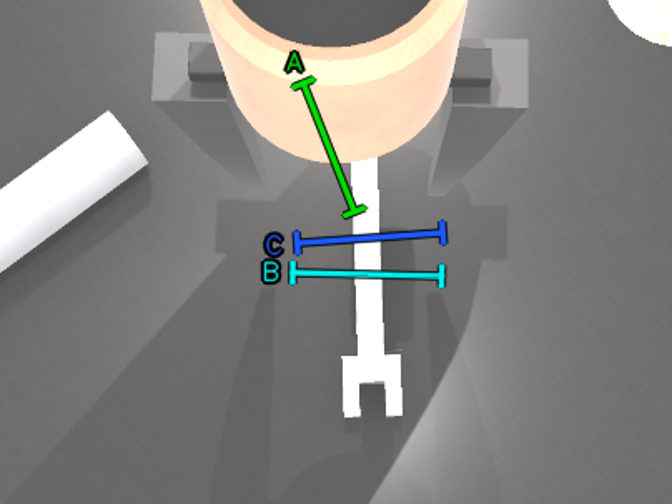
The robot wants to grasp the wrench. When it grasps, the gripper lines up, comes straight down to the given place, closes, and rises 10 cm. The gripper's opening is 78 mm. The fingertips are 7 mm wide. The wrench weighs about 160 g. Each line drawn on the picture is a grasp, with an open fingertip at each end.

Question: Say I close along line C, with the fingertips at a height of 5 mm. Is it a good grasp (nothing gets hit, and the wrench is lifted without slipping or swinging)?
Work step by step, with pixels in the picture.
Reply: Open fingertips: [297, 243] and [442, 232]
Way in: clear.
The fingers overlap it by 3 mm from their tips.
Width at the pads: 13 mm
Once gripped, the pads press on it head-on.
Weight: about 160 g
Center of mass: [368, 276], 21 mm horizontally from the middle of where it's gripped
The pads can hold that.
Answer: Yes.
